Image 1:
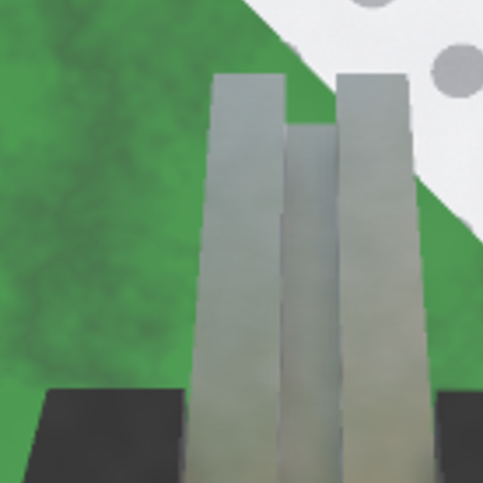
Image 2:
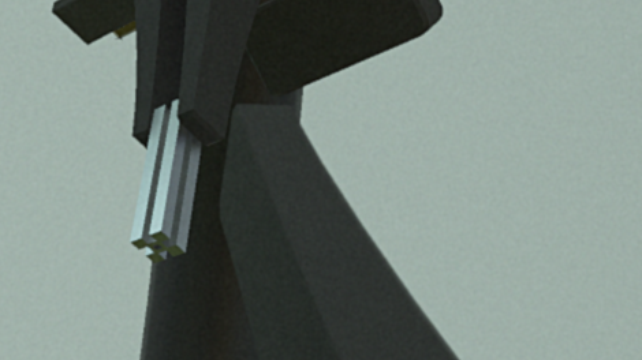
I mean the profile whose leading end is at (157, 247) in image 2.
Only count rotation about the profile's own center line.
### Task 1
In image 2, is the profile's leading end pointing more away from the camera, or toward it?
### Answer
toward
